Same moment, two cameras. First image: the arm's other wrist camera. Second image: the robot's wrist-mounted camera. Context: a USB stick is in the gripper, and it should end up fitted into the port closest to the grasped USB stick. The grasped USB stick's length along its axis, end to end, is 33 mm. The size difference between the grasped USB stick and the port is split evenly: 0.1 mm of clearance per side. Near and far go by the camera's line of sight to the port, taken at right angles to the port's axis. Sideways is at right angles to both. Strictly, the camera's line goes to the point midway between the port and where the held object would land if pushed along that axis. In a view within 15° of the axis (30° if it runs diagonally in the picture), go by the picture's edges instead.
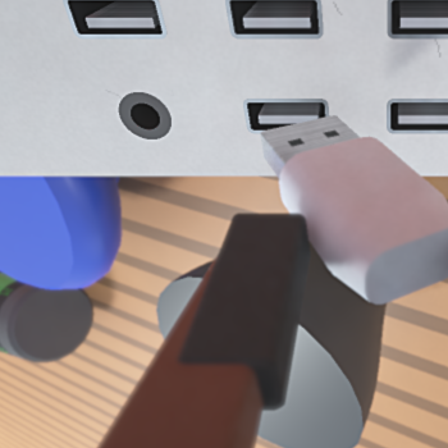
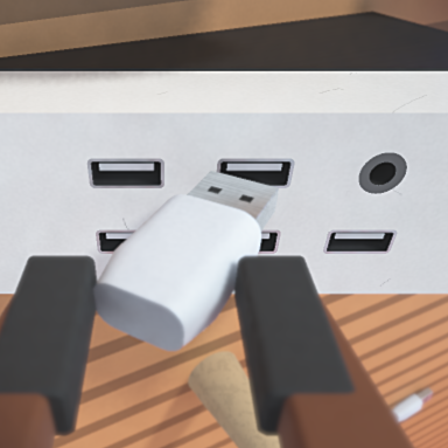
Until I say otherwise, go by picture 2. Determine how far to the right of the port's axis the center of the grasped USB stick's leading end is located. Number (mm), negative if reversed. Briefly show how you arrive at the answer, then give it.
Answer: Tip at (242, 190), port at (254, 173)
Gap along the axis ≈ 6.3 mm
Pushed straight in, it lands at (238, 172)
Its miss has a component of 15.4 px to the left
Scale that way ≈ 5.79 px/mm
Offset = 15.4 / 5.79 = 2.7 mm
Answer: -2.7
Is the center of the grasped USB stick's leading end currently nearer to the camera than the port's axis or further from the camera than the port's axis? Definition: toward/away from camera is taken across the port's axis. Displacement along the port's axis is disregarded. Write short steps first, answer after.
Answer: Picture 2: tip at (242, 190), port at (254, 173)
Picture 1: tip at (300, 136), port at (287, 116)
Let g be the gap along the axis, d the offset away from picture 2's camera, and s the offset to the right in picture 2
s ≈ -2.7 mm
In picture 2 it looks 2.0 mm out along the axis: 0.51 g + 0.86 d + 0.03 s = 2.0
In picture 1 it looks 2.0 mm out along the axis: 0.45 g - 0.64 d + 0.62 s = 2.0
Solving: g = 6.3 mm, d = -1.3 mm
Answer: Nearer
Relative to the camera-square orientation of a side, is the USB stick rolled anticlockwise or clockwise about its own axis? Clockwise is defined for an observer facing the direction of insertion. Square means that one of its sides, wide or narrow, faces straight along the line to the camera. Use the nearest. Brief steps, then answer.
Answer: Across its tip, its midline runs from (209, 181) to (277, 199)
Square to the camera, that would run from (214, 167) to (270, 213)
So it's rolled about 29° anticlockwise
Answer: Anticlockwise
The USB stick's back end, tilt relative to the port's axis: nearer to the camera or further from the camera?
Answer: Nearer
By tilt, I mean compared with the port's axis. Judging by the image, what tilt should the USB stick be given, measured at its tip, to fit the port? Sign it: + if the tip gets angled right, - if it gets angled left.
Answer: -27°
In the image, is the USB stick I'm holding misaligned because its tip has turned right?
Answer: Yes
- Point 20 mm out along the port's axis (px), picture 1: (262, 182)
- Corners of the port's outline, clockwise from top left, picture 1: (246, 102), (324, 102), (326, 130), (251, 130)
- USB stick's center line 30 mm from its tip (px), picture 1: (402, 248)
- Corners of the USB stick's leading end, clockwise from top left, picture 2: (210, 169), (279, 187), (275, 211), (208, 193)
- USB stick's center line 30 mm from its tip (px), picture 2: (150, 300)
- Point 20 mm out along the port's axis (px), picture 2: (275, 242)
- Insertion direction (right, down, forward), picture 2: [0.00, -0.64, 0.77]
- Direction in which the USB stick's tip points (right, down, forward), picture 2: [0.49, -0.55, 0.68]
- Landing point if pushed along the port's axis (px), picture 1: (305, 118)
